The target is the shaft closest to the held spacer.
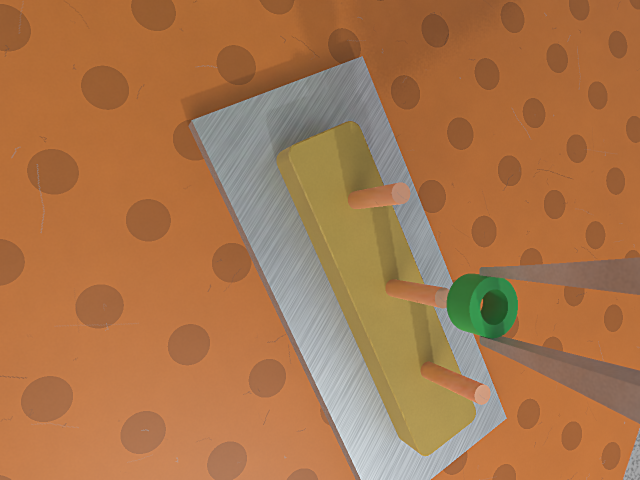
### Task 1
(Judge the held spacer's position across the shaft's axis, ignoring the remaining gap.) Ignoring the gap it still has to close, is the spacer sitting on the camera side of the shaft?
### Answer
No

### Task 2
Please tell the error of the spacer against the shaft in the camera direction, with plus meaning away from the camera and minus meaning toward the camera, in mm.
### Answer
+1.3 mm

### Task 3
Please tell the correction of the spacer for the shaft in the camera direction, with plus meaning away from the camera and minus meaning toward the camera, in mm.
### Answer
-1.3 mm
